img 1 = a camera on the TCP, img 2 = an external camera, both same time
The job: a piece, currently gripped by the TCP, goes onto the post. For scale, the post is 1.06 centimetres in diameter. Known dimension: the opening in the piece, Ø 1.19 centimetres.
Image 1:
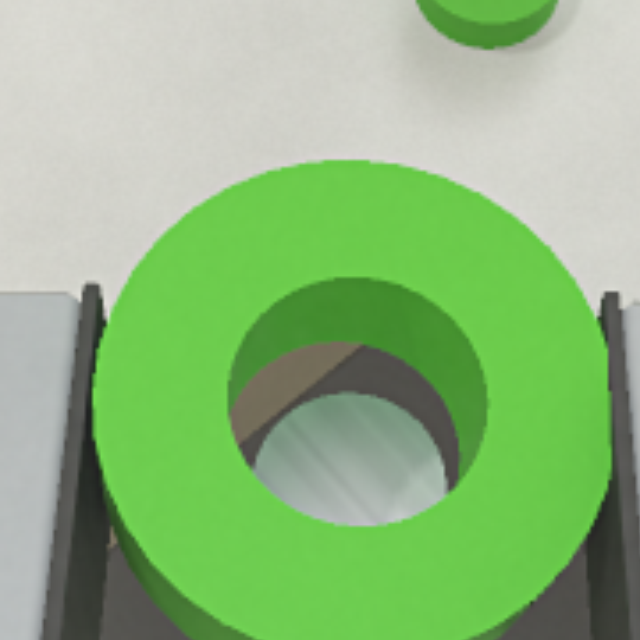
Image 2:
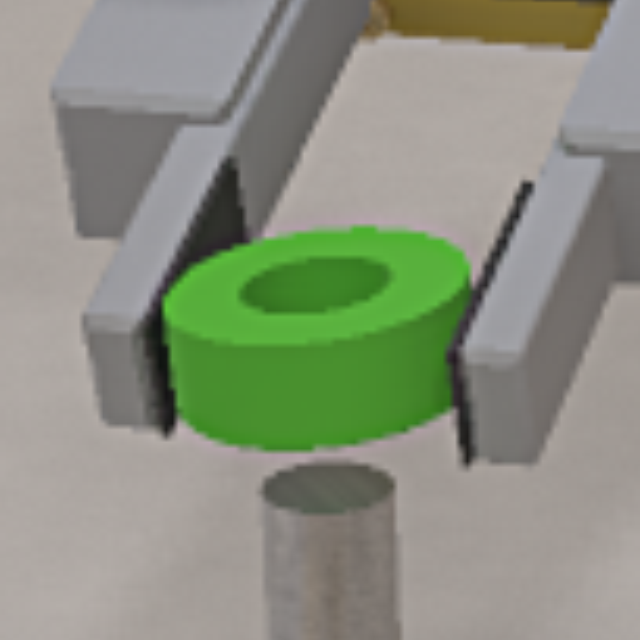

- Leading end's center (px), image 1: [341, 453]
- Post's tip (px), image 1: [348, 486]
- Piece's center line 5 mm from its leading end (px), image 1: [350, 424]
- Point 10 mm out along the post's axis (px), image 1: [349, 436]
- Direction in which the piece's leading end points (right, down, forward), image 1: [-0.09, 0.32, 0.94]
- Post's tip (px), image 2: [327, 487]
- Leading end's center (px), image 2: [330, 390]
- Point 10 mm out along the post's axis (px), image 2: [322, 369]
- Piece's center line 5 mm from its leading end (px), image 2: [322, 331]
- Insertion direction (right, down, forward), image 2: [0.04, 0.91, 0.42]
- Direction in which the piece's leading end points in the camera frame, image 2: [0.13, 0.90, 0.41]
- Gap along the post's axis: 8.1 mm
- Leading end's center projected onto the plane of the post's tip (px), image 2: [334, 486]
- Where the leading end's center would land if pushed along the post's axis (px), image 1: [341, 492]

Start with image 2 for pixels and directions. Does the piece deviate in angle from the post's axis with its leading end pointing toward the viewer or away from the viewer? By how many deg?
0°

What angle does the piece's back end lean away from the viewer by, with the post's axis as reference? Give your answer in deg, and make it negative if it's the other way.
0

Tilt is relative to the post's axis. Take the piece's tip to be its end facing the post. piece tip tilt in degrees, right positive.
5

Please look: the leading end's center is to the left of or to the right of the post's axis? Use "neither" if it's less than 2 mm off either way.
neither

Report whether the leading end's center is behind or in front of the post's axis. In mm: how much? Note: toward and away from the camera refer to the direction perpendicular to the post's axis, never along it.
Behind, 0.2 mm
